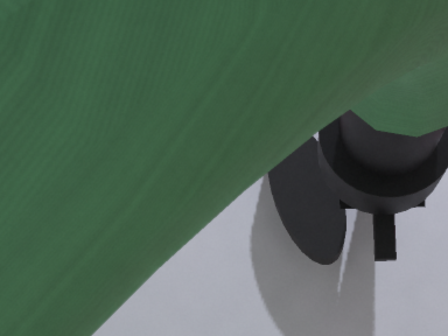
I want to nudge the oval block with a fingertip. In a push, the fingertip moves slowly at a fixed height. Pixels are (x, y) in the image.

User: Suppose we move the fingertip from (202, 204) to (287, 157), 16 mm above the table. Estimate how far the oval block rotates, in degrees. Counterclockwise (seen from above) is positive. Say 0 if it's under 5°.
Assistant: -24

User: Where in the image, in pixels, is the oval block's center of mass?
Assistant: (305, 192)

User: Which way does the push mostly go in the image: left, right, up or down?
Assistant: right
